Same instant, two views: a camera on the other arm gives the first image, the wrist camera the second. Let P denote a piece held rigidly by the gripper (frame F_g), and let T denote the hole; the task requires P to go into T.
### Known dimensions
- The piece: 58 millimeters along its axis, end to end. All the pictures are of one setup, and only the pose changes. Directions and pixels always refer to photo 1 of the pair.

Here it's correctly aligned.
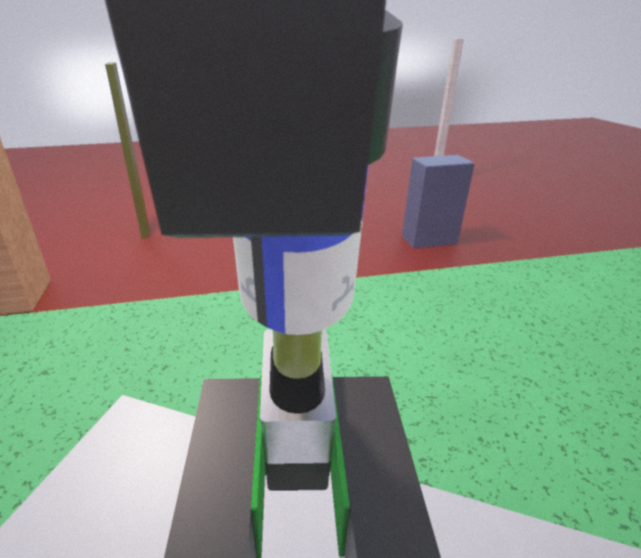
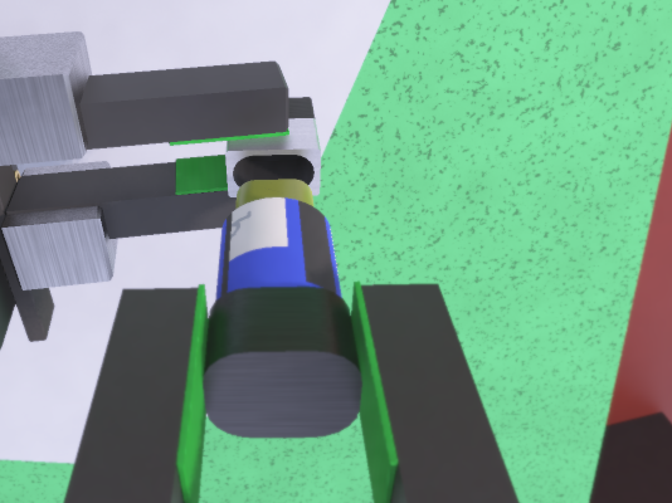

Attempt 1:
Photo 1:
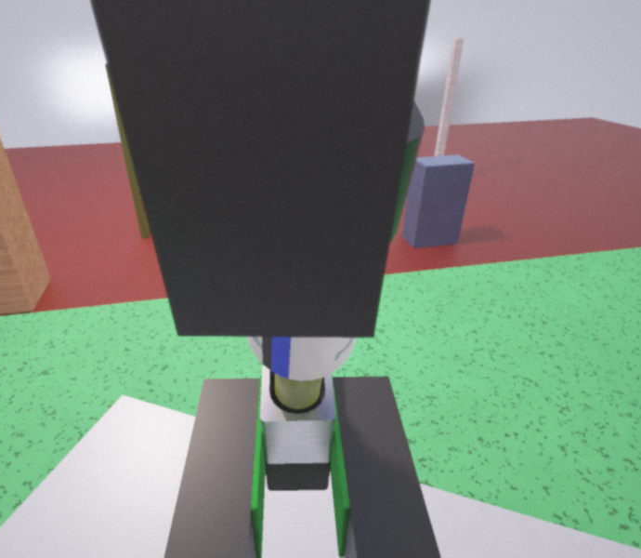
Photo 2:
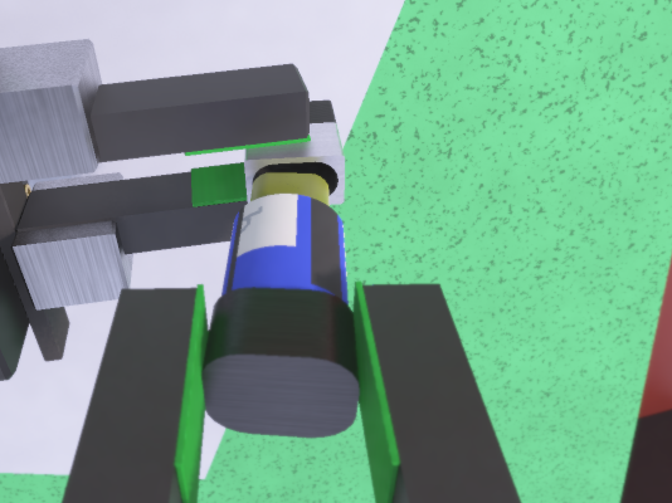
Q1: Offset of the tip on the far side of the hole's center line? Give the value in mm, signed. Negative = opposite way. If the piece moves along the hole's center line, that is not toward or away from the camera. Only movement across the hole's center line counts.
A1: -1.3

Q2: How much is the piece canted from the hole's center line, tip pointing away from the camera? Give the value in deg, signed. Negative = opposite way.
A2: 5

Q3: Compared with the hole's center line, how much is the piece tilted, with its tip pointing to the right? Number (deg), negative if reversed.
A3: -3

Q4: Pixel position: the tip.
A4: (297, 370)

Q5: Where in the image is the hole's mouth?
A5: (296, 370)

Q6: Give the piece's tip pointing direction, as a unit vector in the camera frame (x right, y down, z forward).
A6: [-0.03, 0.72, 0.69]
